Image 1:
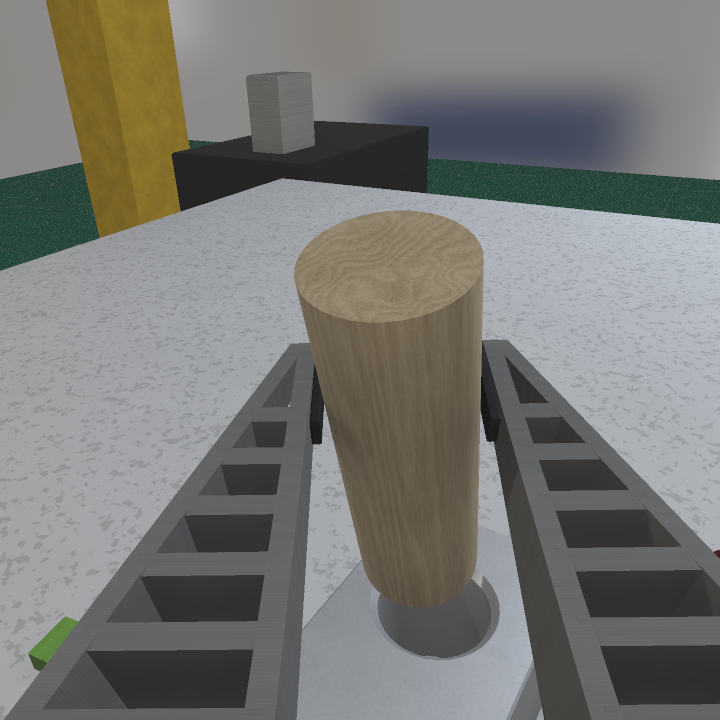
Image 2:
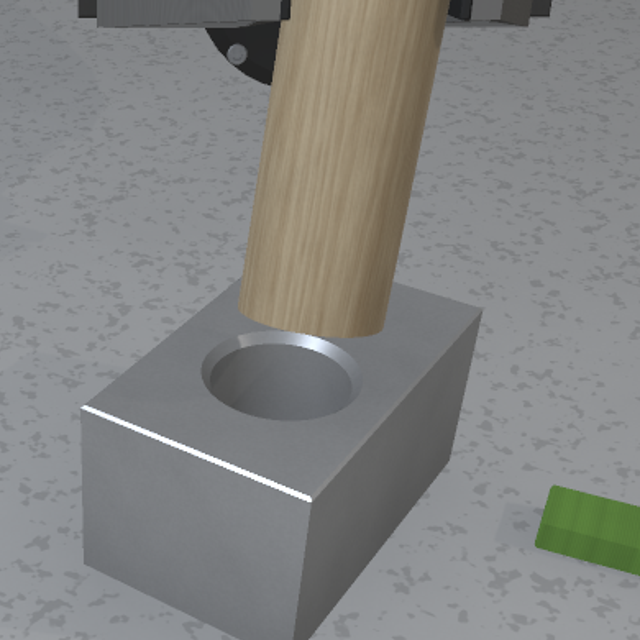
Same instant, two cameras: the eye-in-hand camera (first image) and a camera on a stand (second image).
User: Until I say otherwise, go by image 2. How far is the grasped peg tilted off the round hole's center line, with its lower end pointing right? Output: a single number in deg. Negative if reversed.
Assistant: -3
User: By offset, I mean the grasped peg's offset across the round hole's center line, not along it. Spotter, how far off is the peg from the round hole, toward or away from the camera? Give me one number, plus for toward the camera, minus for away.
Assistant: +1.9 mm
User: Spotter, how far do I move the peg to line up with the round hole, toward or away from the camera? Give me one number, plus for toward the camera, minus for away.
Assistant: -1.9 mm
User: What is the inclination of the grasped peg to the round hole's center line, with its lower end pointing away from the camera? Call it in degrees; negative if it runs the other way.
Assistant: -16
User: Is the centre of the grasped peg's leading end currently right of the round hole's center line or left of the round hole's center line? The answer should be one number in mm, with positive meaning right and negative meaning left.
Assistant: 4.4
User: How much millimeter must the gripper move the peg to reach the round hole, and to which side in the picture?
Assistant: 4.4 mm to the left
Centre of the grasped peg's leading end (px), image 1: (418, 551)
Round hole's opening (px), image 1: (434, 602)
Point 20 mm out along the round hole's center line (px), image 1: (436, 545)
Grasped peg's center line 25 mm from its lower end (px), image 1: (412, 495)
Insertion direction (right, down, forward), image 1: [0.02, 0.88, 0.47]
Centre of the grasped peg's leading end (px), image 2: (310, 315)
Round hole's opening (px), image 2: (281, 373)
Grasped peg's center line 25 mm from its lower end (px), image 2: (332, 188)
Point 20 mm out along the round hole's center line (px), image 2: (290, 289)
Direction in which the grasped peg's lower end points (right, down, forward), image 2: [-0.09, 0.91, 0.39]
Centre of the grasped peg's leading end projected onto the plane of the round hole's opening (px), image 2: (302, 380)
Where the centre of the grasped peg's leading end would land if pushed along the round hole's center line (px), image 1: (417, 594)
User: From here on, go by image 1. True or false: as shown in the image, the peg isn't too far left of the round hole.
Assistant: False
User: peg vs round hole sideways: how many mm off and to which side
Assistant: 4.4 mm, left
